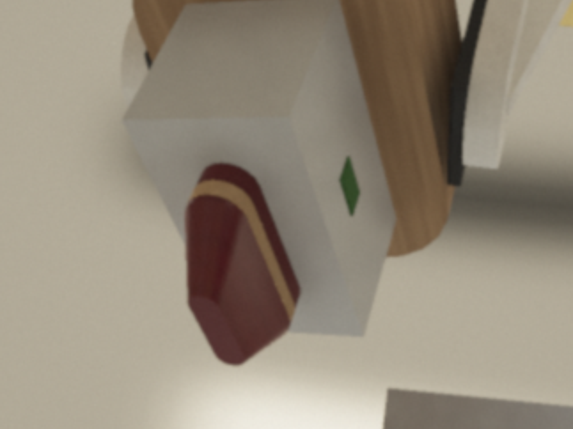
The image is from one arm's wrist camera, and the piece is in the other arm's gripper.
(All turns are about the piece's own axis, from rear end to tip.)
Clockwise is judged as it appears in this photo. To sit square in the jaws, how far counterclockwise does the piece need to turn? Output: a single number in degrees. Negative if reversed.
-10
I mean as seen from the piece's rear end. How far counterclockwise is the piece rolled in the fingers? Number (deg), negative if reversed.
-10
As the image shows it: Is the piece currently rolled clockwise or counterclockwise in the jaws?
counterclockwise
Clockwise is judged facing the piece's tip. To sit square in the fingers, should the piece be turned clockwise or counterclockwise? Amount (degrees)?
clockwise, 10°
